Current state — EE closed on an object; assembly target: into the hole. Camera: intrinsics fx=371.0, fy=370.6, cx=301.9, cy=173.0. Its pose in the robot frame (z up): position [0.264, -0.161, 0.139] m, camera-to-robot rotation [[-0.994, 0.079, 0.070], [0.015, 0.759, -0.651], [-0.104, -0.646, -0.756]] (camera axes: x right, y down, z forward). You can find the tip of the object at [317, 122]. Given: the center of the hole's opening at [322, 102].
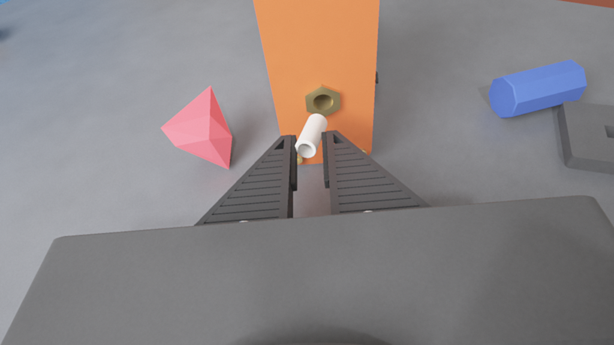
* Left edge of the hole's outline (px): [312, 103]
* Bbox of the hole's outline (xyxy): [312, 94, 332, 110]
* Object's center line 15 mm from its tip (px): [307, 144]
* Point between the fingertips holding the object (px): [309, 137]
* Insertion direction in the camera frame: [-0.01, -0.76, 0.65]
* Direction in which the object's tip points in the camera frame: [0.28, -0.64, 0.71]
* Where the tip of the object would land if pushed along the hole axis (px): [316, 108]
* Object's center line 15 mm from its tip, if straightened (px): [319, 148]

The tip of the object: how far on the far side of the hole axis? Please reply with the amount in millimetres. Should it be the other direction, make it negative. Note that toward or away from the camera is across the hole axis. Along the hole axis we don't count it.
2.7

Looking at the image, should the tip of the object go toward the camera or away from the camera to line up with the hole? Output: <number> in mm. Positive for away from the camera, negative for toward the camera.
-2.7

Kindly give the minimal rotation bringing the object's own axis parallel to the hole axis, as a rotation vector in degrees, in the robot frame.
[-9, 0, 16]

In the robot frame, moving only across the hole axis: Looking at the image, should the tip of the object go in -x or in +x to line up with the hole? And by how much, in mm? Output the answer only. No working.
-x, 2.8 mm

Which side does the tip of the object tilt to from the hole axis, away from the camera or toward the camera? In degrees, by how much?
Away, 8.8°

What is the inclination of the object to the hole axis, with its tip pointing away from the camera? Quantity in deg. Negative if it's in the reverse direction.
8.8

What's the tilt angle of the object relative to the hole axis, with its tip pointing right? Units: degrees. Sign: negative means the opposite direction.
16.1

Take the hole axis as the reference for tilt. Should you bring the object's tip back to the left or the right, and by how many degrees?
The left, 16.1°

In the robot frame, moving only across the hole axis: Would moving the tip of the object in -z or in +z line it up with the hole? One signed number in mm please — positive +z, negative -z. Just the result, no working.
2.7

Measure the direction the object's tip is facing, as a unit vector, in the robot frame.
[-0.28, -0.95, -0.15]
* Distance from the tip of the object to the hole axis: 3.8 mm
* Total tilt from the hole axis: 18.3°
